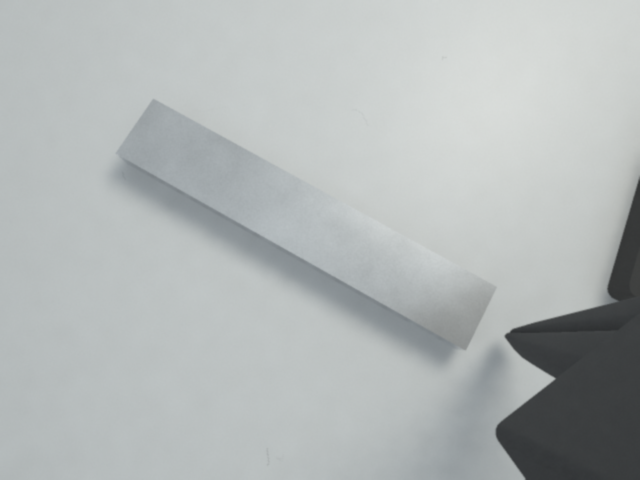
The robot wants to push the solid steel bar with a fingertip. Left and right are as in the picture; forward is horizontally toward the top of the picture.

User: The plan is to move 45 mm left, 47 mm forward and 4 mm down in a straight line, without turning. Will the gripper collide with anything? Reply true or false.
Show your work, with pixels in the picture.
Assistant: Path of the gripper's tip: [513, 339] to [415, 243]
Height above the table: 9 mm to 5 mm
After 15 mm, a finger hits the solid steel bar at [483, 313].
Answer: true
